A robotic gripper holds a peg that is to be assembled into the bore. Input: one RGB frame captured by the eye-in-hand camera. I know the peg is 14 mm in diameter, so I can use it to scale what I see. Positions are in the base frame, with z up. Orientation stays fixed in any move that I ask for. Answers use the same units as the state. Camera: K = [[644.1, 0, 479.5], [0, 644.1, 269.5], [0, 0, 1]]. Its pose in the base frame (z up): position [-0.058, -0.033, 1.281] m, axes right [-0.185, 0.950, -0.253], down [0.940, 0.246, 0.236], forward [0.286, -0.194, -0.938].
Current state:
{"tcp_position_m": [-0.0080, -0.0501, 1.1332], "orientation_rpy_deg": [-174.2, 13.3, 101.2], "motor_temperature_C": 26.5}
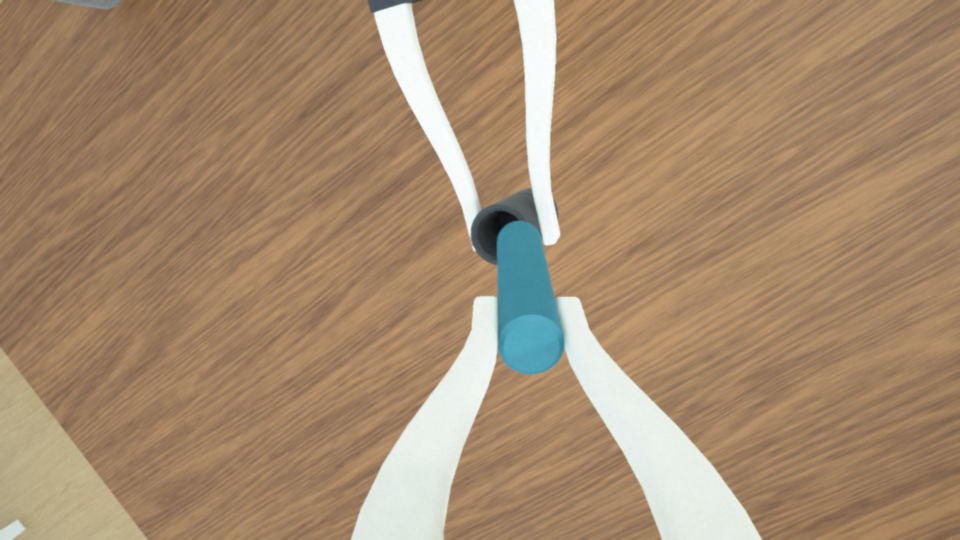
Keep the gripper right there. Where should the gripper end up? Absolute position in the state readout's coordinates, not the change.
[-0.0080, -0.0501, 1.1332]
